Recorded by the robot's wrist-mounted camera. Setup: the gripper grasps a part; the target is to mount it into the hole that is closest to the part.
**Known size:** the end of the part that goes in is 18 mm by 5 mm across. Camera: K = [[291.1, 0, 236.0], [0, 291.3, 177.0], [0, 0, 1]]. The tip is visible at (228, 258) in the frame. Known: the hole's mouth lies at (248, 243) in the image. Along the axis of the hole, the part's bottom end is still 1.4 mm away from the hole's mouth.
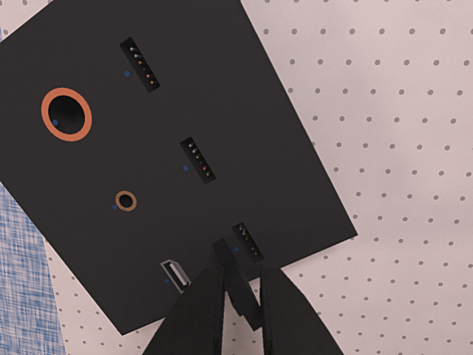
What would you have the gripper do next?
Swing the part's tail end 17° left and 7° away from the camera, pivoting on its tip. Shift the part 6.9 mm right and 7.2 mm towards the camera. Then push it straight in.

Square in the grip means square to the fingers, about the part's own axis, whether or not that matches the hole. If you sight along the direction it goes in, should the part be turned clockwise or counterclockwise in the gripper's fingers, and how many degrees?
Clockwise, 28 degrees

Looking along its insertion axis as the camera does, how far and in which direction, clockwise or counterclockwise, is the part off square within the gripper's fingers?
It's 28° counterclockwise off square in the fingers.

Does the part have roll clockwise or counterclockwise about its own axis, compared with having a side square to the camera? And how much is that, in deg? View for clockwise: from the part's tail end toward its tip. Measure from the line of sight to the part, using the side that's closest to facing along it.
8° counterclockwise
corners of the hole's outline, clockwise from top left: (230, 227), (242, 221), (264, 258), (253, 263)
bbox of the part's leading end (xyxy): [211, 237, 243, 278]
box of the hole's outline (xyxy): [230, 221, 264, 263]
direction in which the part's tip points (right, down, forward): [-0.22, -0.20, 0.95]
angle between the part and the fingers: 18°
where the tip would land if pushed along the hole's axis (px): (228, 256)
